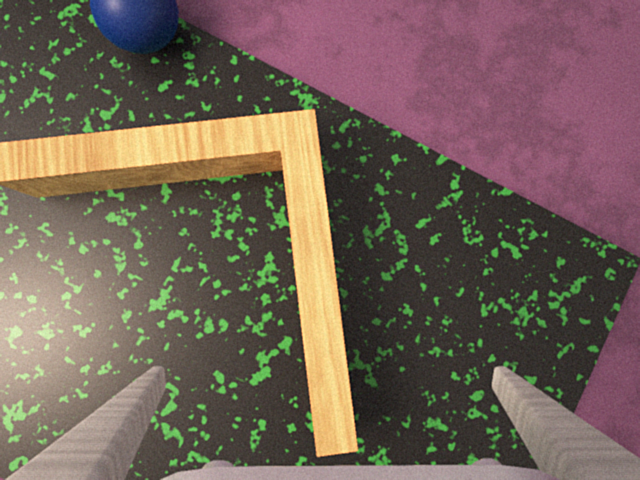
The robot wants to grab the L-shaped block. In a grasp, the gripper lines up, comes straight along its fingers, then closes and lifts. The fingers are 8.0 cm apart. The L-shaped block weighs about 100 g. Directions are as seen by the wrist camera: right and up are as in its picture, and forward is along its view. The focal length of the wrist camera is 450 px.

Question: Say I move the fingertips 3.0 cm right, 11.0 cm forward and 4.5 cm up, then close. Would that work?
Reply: No

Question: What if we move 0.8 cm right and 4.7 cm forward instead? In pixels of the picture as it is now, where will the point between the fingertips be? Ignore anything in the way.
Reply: (350, 335)

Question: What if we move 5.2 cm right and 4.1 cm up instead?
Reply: (546, 207)
